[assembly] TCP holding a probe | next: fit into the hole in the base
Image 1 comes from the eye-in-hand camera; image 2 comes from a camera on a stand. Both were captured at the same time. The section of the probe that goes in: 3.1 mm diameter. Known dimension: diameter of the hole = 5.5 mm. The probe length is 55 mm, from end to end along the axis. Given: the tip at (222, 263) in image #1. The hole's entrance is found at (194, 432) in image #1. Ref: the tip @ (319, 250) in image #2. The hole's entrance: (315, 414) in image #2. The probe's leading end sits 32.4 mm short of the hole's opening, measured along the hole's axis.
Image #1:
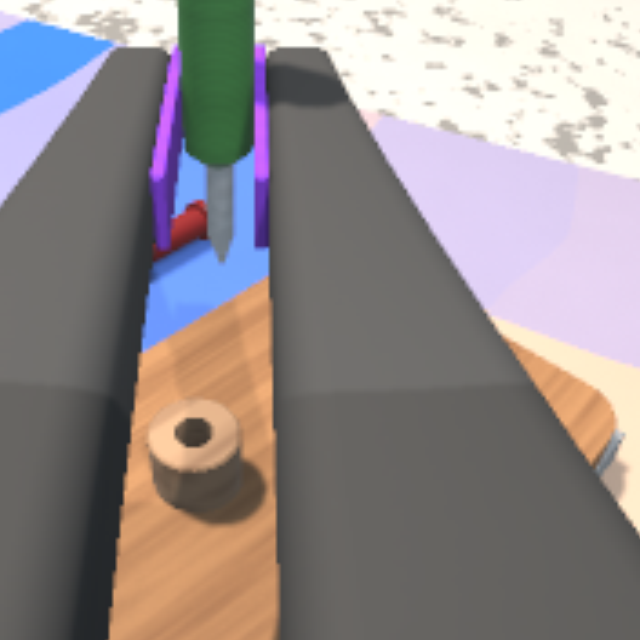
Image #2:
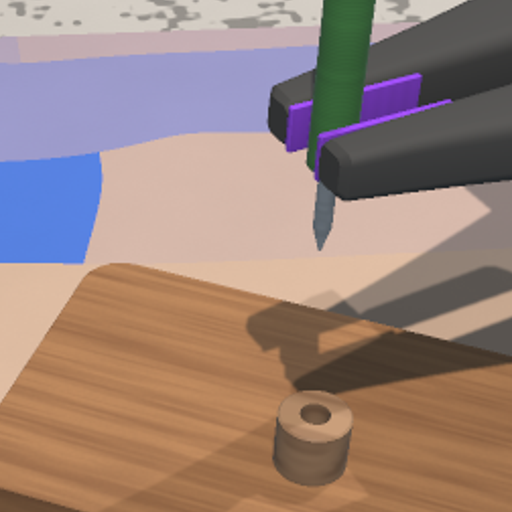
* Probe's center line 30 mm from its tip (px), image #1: (216, 28)
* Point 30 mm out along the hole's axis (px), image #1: (182, 278)
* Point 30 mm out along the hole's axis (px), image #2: (333, 278)
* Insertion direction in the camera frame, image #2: [-0.04, 0.72, 0.69]
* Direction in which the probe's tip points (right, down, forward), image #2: [-0.04, 0.72, 0.69]
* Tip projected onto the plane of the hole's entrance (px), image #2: (301, 397)
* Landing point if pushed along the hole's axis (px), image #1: (227, 432)
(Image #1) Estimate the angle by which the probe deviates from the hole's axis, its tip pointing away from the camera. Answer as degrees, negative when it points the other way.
0.0
